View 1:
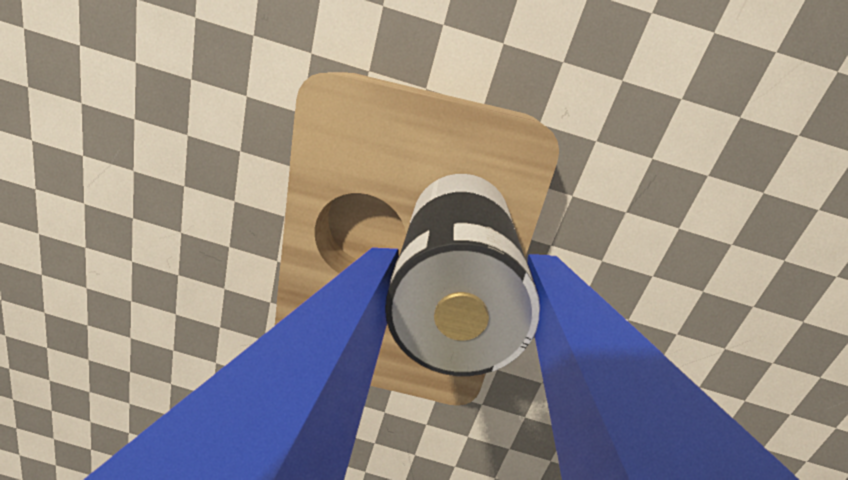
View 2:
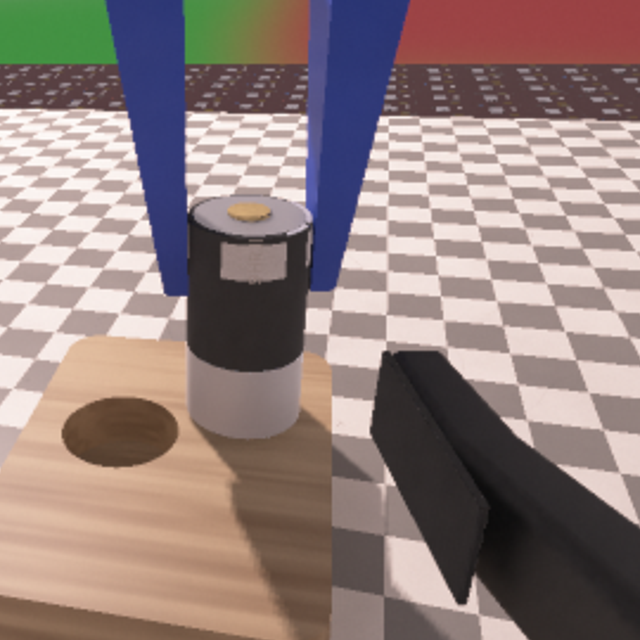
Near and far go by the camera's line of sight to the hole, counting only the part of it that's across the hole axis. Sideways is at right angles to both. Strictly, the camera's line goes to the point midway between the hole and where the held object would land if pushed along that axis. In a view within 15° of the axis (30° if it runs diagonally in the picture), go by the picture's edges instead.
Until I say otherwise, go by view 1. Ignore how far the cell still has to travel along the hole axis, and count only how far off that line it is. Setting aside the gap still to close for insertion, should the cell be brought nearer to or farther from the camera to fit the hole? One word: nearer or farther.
farther
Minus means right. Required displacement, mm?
30.8 mm
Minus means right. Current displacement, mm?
-30.8 mm
